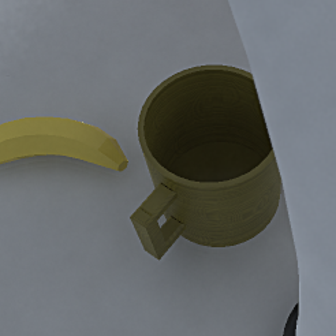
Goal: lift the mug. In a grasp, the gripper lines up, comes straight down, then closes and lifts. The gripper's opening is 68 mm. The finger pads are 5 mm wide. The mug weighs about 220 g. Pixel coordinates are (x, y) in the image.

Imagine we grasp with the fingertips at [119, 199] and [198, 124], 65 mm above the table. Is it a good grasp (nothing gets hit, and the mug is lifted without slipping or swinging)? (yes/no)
yes
